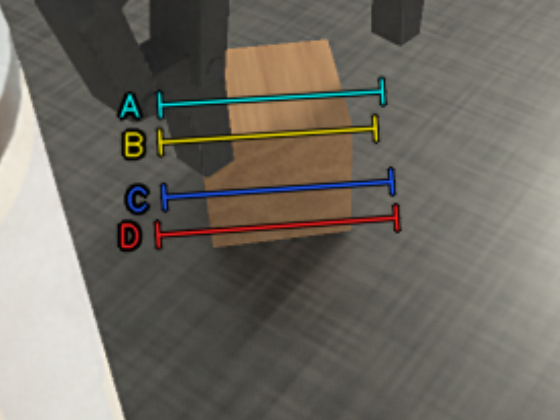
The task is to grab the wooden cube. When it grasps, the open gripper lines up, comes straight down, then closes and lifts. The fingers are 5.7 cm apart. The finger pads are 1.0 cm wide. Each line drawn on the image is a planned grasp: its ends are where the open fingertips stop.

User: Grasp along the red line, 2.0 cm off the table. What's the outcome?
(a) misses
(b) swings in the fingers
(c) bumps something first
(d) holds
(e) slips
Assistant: a
